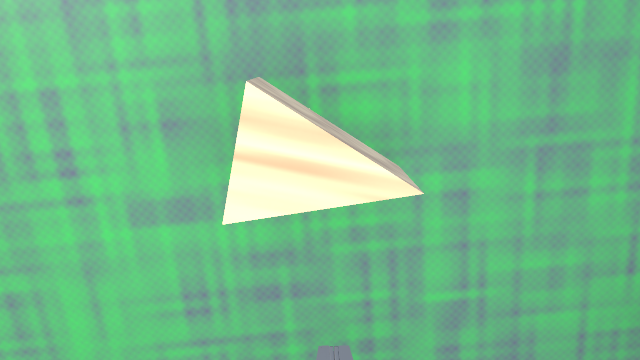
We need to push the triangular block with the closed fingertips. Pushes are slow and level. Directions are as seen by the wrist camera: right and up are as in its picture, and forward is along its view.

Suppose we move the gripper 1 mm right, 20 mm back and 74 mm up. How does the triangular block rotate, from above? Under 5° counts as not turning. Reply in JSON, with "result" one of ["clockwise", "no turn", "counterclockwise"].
{"result": "counterclockwise"}
